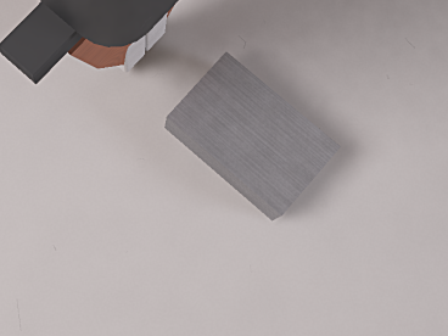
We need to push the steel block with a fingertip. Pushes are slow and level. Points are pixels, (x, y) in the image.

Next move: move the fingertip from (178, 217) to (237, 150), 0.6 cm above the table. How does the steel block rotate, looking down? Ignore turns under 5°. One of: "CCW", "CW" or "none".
none
